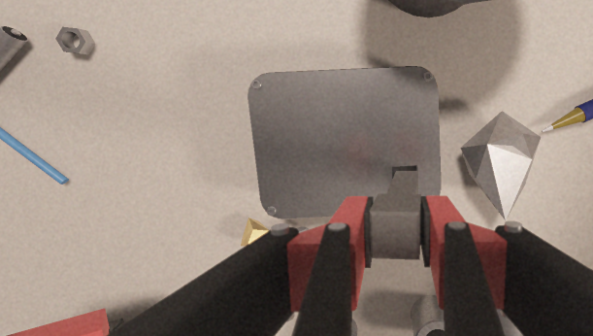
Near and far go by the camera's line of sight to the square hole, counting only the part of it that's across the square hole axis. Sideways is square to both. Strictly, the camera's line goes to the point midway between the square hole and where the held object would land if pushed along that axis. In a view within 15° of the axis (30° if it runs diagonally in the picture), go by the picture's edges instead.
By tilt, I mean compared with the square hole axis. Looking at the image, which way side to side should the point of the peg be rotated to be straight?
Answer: Left

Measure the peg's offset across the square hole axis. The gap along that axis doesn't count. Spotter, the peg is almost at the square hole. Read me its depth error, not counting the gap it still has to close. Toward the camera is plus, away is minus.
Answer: -1 mm
